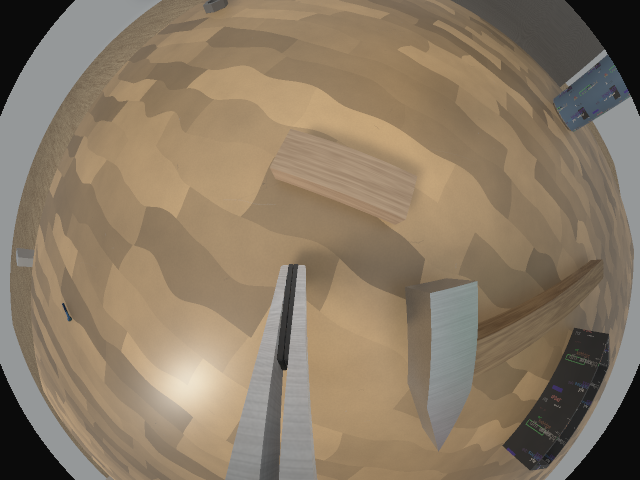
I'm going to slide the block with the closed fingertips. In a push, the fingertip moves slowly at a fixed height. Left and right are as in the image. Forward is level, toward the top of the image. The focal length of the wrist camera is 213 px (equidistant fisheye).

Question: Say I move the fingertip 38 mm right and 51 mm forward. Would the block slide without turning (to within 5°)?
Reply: No.
